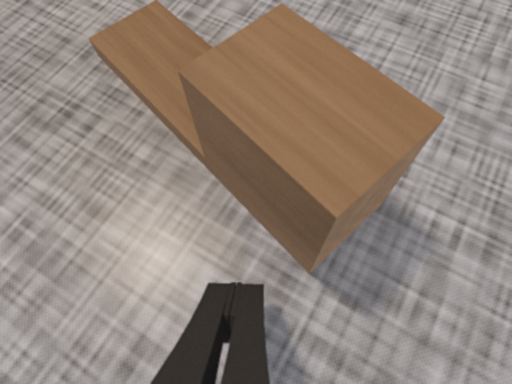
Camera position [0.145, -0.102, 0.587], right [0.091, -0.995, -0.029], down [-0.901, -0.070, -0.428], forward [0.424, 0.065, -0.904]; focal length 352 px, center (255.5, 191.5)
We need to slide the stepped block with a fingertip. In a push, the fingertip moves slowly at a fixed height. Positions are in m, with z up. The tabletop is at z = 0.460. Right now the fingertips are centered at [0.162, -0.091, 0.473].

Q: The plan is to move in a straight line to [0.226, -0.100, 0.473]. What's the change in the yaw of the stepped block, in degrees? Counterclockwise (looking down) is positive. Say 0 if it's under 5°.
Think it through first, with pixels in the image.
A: The push goes from [236, 294] to [280, 128].
In the image, it goes mostly up.
The center of mass is at [263, 129]. Projected to the push's height, it's at [263, 143].
The push's line passes right of the center of mass.
Pushing up, right of the center of mass, turns it counterclockwise.
Answer: 22

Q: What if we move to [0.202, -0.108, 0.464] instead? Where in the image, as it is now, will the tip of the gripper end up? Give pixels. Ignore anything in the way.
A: [295, 195]

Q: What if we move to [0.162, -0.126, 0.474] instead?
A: [351, 304]
